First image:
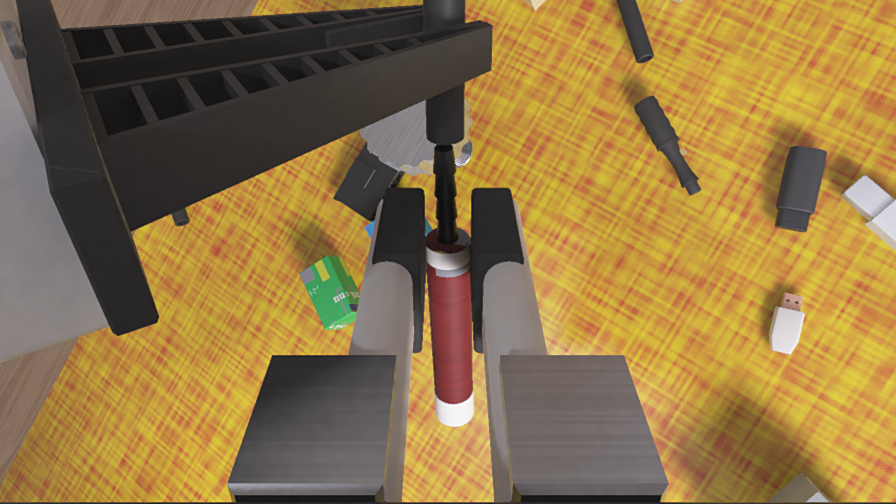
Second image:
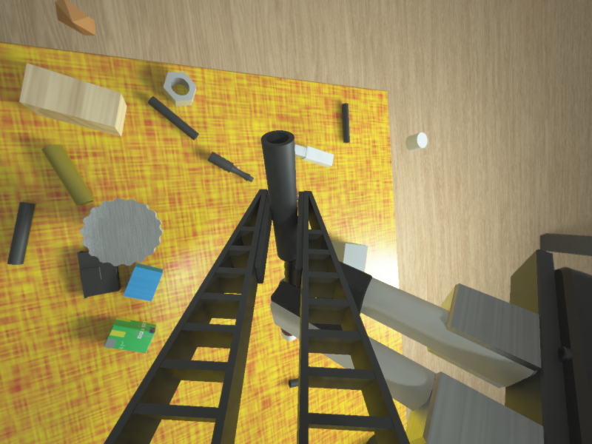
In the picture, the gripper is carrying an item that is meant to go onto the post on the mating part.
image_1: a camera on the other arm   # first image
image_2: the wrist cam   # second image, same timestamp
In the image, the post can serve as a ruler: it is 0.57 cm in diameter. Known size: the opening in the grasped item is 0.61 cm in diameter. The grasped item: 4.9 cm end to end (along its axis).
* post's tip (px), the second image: (290, 257)
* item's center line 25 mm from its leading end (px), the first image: (444, 27)
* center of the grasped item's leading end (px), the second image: (288, 252)
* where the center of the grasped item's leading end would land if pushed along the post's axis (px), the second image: (288, 255)

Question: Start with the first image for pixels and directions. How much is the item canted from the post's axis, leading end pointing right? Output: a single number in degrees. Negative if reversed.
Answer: -1.7

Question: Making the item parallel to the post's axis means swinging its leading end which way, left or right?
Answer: right

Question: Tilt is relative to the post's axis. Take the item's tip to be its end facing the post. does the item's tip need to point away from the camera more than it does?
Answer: yes

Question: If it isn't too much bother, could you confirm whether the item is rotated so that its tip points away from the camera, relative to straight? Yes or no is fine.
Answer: No
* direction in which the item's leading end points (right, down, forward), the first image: [0.00, 0.84, 0.55]

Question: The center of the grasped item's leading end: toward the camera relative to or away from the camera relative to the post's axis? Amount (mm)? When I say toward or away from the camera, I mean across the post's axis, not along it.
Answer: away, 1.5 mm

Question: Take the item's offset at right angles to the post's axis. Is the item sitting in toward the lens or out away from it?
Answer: out
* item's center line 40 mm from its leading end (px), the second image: (280, 168)
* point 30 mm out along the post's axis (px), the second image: (291, 206)
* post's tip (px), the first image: (443, 147)
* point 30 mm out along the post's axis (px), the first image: (438, 17)
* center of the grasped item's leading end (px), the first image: (445, 137)
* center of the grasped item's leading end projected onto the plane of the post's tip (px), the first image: (445, 144)
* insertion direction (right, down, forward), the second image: [-0.01, 0.65, 0.76]
